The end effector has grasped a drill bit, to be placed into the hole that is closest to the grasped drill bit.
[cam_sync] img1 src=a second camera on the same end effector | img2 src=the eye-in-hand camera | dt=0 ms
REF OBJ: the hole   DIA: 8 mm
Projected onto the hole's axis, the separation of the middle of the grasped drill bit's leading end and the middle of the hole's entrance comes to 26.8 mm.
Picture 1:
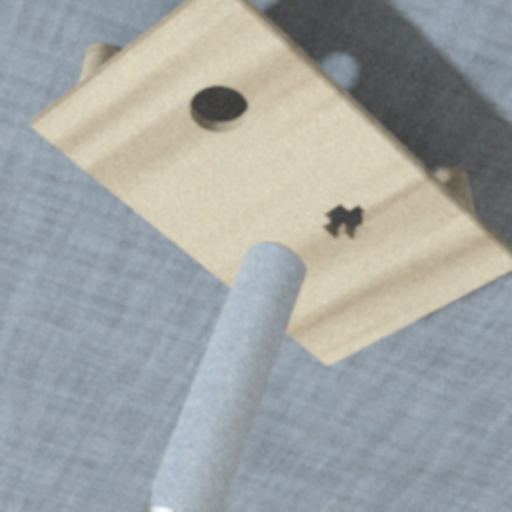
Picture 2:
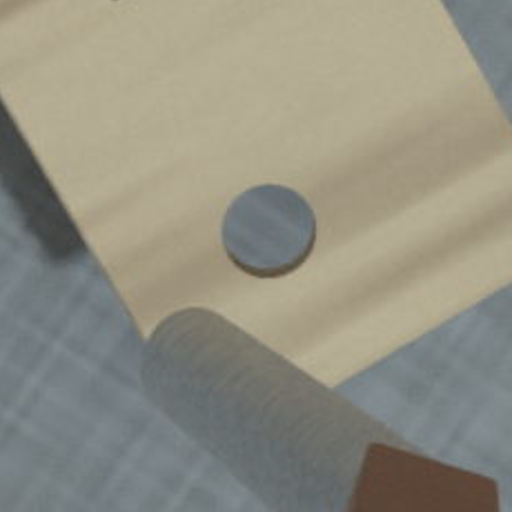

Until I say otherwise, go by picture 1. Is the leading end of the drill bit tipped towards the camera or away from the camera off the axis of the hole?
Towards
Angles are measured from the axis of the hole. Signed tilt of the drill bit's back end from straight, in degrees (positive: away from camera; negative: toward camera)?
+12°
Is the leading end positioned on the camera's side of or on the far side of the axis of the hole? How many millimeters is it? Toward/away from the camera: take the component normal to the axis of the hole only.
Camera's side, 0.4 mm
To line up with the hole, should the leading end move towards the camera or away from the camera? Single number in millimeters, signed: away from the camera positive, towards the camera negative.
0.4
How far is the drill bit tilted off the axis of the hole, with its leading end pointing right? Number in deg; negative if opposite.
17
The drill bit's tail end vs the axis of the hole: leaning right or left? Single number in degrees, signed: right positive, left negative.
-17
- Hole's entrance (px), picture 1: [219, 109]
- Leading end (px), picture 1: [278, 257]
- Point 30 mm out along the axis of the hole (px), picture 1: [207, 277]
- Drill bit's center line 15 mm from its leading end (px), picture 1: [234, 374]
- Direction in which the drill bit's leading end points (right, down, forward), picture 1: [0.38, -0.68, 0.63]
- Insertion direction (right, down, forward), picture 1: [0.09, -0.56, 0.83]
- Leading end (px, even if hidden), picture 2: [186, 359]
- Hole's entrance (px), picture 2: [268, 231]
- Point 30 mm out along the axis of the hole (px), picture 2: [306, 399]
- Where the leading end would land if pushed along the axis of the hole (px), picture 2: [177, 216]
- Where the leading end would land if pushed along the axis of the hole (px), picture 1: [277, 109]
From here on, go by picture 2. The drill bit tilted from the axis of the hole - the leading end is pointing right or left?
Left
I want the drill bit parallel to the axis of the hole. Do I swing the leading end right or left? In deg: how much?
Right, 21 deg
